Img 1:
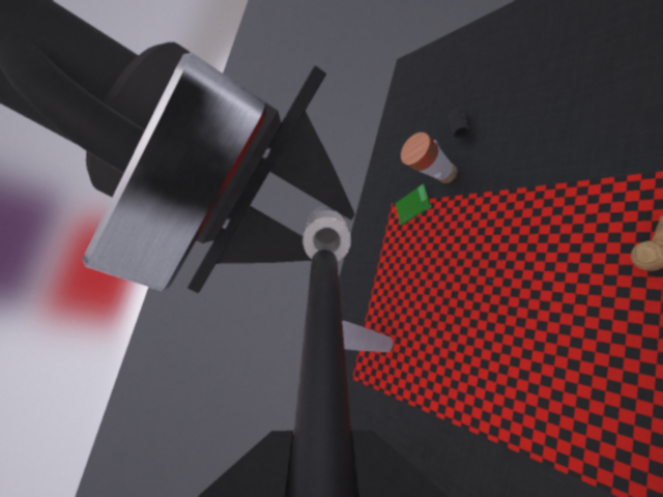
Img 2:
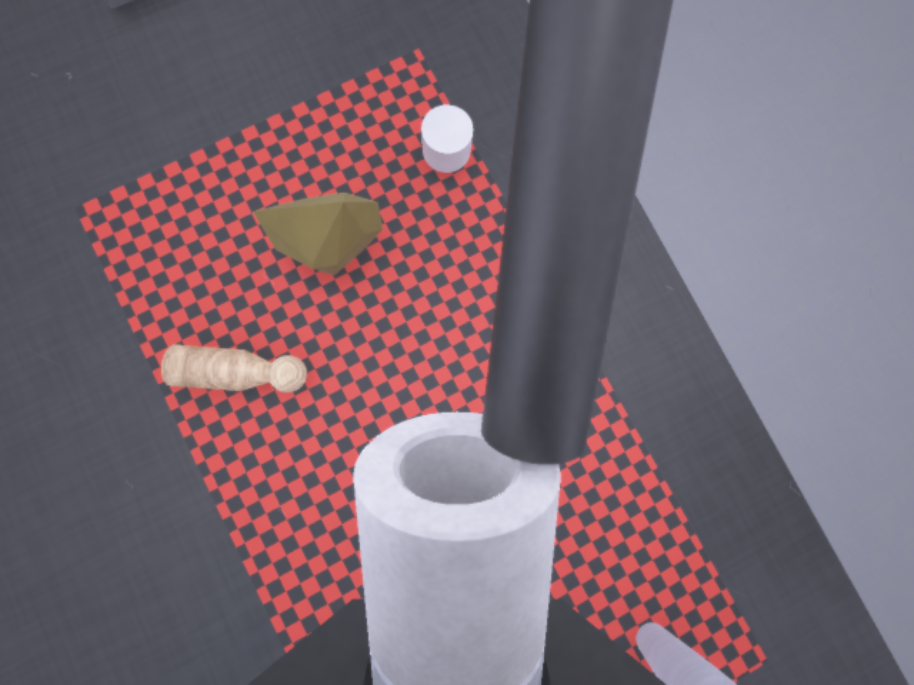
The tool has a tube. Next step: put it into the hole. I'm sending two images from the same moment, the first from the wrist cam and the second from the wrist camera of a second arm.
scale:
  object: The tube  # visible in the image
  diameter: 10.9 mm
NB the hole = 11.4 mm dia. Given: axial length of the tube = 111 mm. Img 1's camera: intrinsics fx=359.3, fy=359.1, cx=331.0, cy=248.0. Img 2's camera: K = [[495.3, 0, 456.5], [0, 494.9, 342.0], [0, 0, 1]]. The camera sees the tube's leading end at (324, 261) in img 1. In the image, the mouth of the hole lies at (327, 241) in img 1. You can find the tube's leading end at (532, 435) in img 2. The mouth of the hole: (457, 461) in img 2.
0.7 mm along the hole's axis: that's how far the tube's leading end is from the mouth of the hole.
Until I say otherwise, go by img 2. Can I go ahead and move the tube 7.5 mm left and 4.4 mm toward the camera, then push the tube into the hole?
Not yet. Swing the tube's back end 5 deg left and 3 deg toward the camera, pivoting on its leading end. Then make that move, and push it straight in.

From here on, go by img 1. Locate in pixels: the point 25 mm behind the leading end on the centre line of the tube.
(324, 287)

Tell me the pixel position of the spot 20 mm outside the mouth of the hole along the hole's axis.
(327, 253)

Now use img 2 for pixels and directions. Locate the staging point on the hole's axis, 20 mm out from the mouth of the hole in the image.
(457, 260)

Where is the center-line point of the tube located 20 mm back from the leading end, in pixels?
(562, 242)

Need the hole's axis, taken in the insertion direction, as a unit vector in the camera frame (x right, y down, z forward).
[0.00, 0.93, 0.37]

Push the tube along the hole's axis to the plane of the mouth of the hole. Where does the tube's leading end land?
(532, 440)

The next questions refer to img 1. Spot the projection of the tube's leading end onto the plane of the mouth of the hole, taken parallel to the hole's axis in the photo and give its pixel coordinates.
(324, 261)

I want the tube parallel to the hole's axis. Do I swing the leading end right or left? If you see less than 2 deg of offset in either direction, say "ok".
ok

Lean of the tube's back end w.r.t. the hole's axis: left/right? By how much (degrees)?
0 deg
